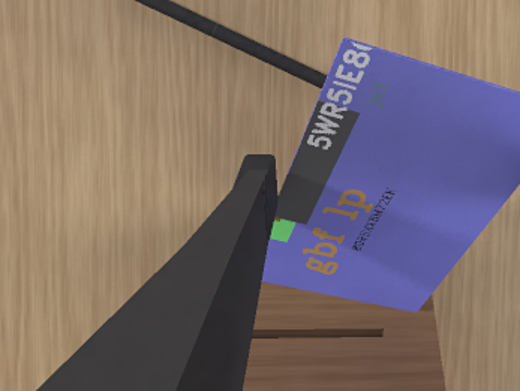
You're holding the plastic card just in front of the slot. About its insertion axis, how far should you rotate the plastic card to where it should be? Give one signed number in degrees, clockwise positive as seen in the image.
-3°
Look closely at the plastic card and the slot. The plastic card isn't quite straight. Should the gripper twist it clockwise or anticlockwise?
anticlockwise
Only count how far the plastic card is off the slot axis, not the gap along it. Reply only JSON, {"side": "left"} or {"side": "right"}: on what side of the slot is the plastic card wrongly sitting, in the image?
{"side": "right"}
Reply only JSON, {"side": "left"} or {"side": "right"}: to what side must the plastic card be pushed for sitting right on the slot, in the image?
{"side": "left"}
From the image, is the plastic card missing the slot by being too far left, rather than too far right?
No
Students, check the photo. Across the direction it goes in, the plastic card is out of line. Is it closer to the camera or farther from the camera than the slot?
Farther
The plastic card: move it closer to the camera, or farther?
Closer
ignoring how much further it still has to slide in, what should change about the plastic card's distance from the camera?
make it closer
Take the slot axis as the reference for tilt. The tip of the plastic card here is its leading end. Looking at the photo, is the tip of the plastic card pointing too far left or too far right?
It's pointing too far left.
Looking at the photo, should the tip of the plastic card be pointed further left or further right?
It should be pointed further right.
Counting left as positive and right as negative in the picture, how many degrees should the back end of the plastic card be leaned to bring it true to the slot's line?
17°
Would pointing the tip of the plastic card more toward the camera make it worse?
Yes
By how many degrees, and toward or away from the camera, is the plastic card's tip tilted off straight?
2 degrees, toward the camera.
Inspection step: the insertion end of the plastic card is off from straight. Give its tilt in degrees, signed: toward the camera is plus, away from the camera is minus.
2°
